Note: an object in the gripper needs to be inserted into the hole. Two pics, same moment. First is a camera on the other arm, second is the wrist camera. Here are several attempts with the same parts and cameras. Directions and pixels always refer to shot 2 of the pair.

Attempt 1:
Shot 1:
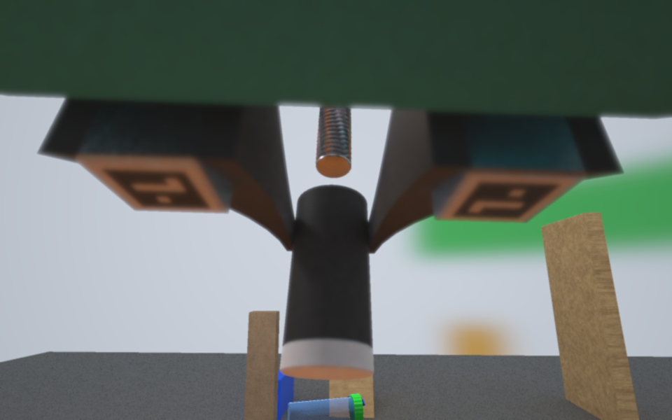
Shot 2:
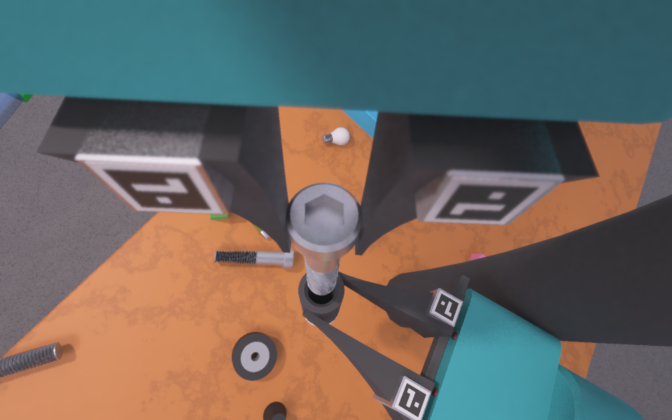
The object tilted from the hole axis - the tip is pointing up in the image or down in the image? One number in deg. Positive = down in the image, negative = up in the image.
0.0
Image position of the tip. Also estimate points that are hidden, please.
[321, 281]
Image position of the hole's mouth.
[321, 289]
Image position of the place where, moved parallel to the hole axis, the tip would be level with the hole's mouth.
[321, 289]

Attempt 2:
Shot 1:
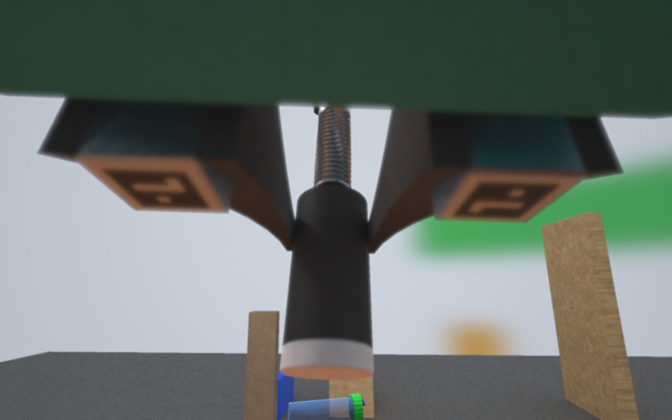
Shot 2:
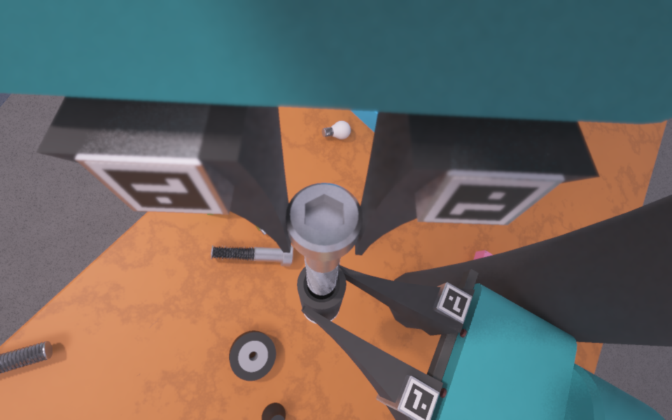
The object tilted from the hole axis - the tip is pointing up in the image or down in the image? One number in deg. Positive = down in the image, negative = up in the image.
-0.1
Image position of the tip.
[321, 281]
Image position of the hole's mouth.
[321, 283]
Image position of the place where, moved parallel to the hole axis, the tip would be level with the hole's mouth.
[321, 284]

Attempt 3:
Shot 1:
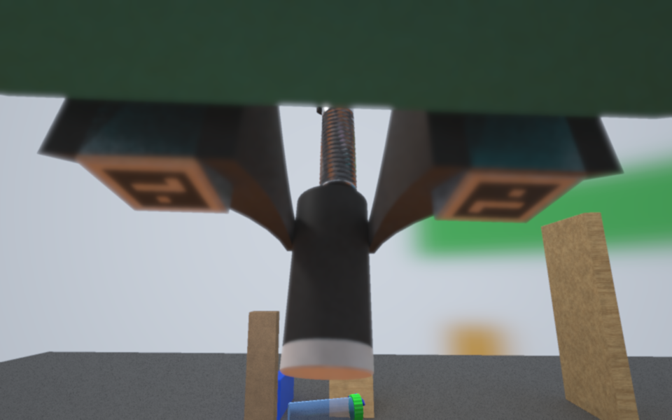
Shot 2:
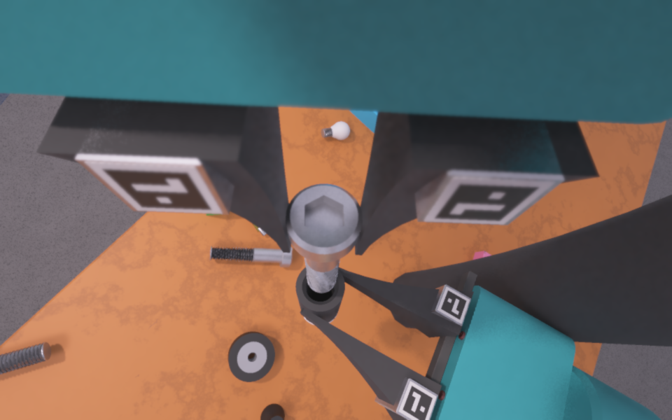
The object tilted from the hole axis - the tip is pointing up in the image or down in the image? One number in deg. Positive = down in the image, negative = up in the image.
-1.2
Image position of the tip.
[321, 279]
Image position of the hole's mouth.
[320, 286]
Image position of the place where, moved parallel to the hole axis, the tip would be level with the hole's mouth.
[321, 282]

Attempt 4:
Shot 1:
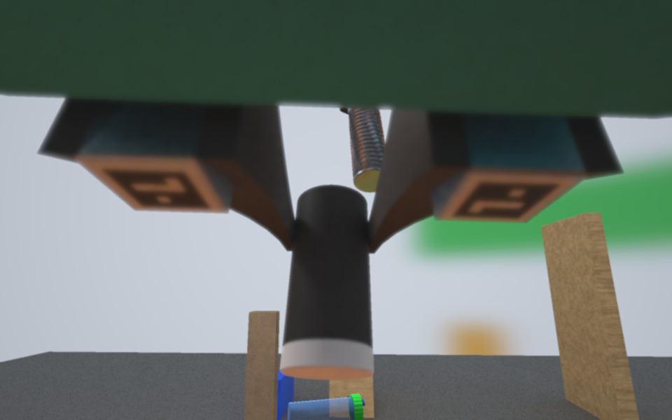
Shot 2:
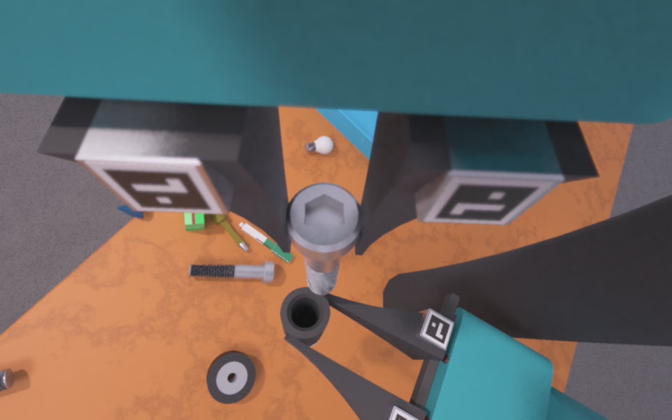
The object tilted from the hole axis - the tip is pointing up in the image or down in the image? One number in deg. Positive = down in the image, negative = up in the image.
-1.2
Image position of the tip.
[321, 281]
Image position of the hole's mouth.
[305, 311]
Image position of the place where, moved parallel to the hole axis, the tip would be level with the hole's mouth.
[320, 286]

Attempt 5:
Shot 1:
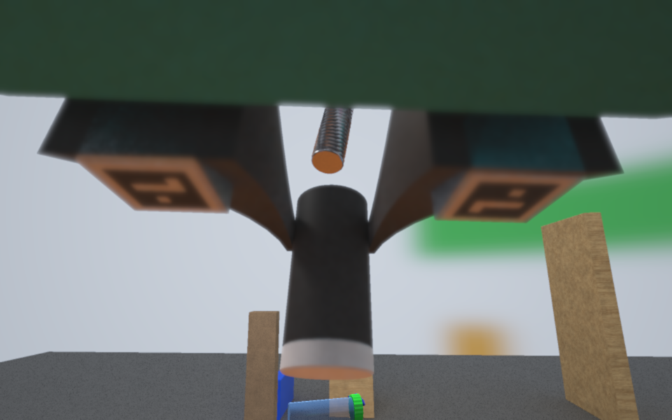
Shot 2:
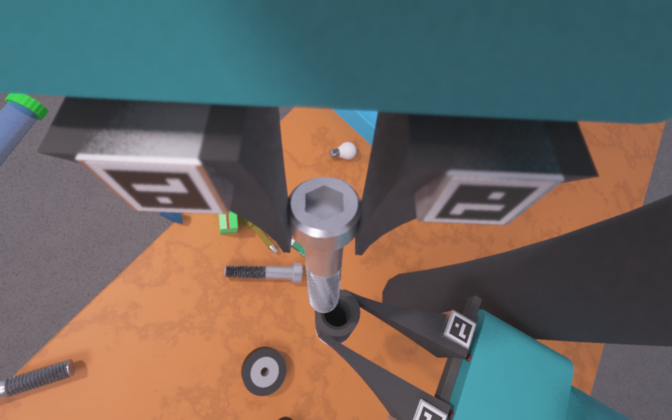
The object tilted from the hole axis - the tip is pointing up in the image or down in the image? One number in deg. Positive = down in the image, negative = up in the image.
8.5
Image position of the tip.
[323, 298]
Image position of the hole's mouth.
[337, 311]
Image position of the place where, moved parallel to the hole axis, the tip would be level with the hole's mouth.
[323, 309]

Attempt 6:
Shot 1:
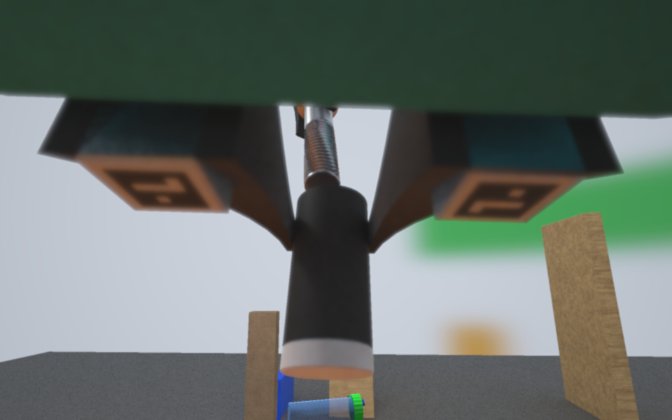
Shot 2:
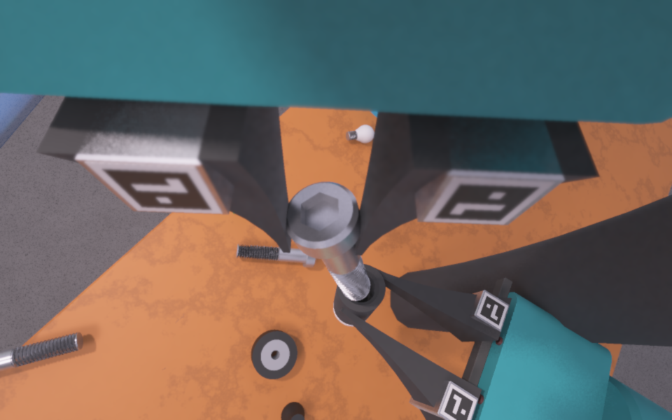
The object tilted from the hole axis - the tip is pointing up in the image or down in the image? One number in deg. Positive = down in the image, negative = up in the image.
2.8
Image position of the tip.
[356, 286]
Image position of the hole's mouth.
[361, 286]
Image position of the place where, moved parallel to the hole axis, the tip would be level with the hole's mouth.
[354, 291]
